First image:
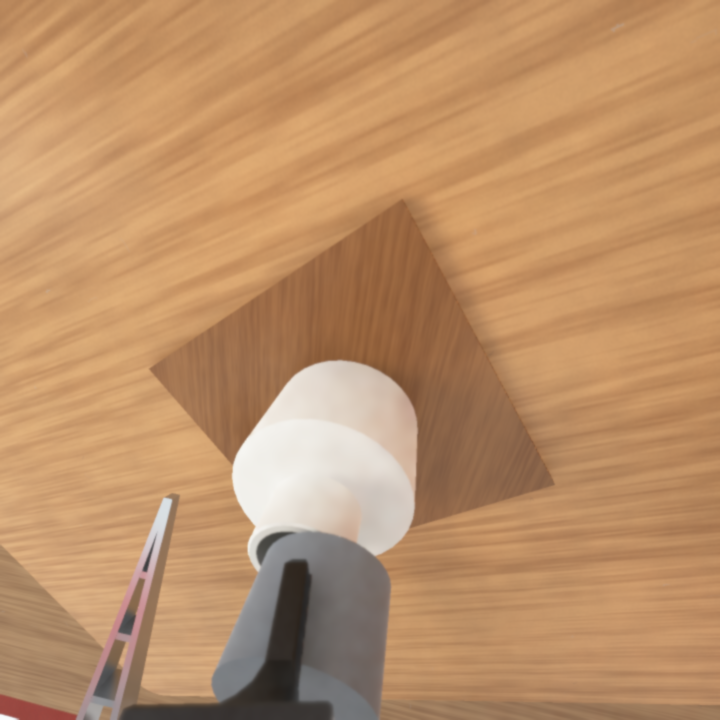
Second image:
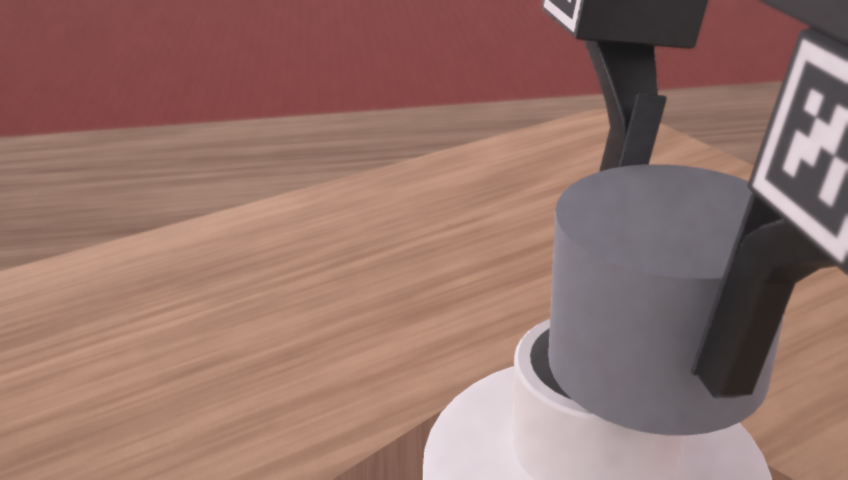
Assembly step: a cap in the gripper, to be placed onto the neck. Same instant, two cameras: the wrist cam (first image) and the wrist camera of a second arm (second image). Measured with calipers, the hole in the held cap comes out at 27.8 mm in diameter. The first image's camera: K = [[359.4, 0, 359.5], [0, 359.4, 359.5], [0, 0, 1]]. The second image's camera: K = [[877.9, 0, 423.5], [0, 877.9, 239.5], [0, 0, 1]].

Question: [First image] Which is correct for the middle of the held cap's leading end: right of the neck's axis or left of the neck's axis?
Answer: Right

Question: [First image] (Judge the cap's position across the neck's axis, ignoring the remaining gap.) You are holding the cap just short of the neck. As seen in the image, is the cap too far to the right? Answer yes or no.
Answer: Yes

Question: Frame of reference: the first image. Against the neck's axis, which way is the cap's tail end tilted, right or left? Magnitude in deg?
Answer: 0°

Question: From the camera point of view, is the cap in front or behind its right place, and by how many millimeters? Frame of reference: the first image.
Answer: Behind, 1 mm

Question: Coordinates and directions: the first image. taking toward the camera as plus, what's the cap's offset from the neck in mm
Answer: -1 mm

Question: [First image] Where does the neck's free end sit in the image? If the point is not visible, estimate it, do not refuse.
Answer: [297, 562]

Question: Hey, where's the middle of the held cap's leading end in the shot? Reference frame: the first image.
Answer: [326, 577]

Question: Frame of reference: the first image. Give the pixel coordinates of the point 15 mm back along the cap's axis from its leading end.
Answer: [309, 644]

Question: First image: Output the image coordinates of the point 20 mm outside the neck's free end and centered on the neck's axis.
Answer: [266, 654]

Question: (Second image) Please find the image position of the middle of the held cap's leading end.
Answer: [656, 362]

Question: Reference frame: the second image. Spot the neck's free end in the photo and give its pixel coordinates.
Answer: [602, 359]

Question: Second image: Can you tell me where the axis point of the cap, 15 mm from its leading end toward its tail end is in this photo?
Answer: [666, 280]

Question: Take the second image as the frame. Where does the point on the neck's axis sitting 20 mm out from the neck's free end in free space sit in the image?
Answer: [611, 248]

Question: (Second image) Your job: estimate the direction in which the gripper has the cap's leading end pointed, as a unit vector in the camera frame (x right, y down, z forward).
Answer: [0.03, 0.86, 0.50]

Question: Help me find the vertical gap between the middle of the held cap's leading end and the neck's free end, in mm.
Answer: 0

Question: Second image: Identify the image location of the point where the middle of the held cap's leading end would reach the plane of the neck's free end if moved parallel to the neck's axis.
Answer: [655, 365]

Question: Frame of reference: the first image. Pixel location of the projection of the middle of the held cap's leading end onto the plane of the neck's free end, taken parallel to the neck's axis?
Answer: [327, 575]
